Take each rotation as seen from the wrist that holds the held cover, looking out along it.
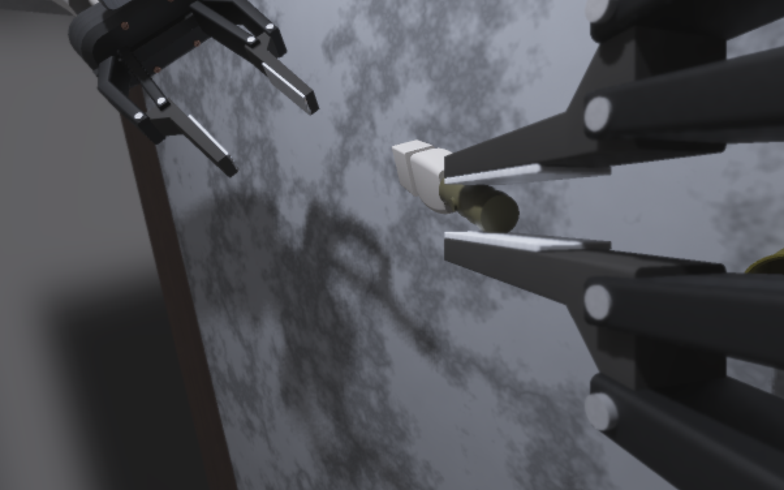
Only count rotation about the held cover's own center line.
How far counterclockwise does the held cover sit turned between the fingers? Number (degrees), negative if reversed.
16
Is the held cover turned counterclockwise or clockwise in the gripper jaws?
Counterclockwise
